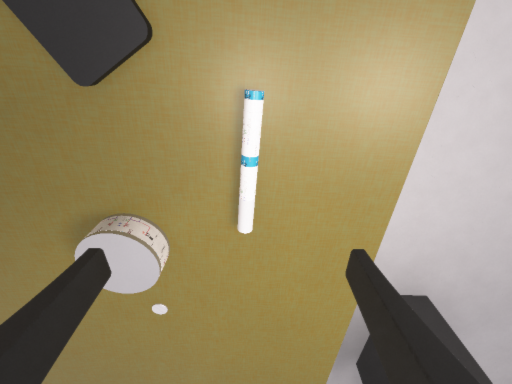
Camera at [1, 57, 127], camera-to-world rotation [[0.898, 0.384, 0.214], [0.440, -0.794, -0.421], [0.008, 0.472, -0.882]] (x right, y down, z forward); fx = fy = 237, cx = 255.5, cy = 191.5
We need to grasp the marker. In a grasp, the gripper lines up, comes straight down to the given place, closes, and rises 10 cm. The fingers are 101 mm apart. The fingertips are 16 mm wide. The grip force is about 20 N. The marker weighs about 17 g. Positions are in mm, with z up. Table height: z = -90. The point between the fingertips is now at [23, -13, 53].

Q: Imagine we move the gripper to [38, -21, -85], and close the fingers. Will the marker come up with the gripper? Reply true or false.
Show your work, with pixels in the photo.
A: Open fingertips: [200, 165] and [305, 166]
Their height above the table: 5 mm
Way in: clear.
The fingers overlap it by 11 mm from their tips.
Width at the pads: 16 mm
Once gripped, the pads press on it head-on.
Weight: about 17 g
Center of mass: [249, 169], 2 mm horizontally from the middle of where it's gripped
The pads can hold that.
Answer: true
